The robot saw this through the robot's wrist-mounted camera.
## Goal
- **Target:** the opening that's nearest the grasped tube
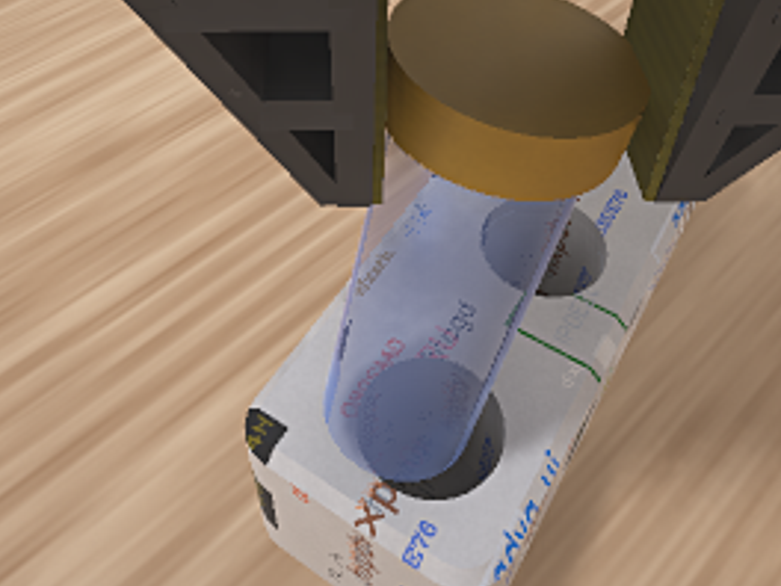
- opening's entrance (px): (430, 424)
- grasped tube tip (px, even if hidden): (395, 412)
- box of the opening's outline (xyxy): [355, 357, 505, 500]
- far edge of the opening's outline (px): (435, 357)
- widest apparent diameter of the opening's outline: 151 px
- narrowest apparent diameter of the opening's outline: 140 px
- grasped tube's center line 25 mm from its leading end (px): (435, 295)
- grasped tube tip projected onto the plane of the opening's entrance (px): (395, 425)
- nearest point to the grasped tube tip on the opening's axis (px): (431, 412)
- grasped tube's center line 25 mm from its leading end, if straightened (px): (401, 308)
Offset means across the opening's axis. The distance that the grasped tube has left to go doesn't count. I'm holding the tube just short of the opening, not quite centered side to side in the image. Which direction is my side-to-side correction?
Rightward.
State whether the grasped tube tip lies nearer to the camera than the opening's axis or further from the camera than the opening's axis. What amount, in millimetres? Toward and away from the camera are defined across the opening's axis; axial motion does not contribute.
nearer, 0.7 mm
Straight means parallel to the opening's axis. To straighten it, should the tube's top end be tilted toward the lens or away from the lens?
Toward the lens, 6 degrees.
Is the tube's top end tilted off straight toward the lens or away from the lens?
Away from the lens, 6 degrees.
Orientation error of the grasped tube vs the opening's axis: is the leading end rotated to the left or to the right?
left
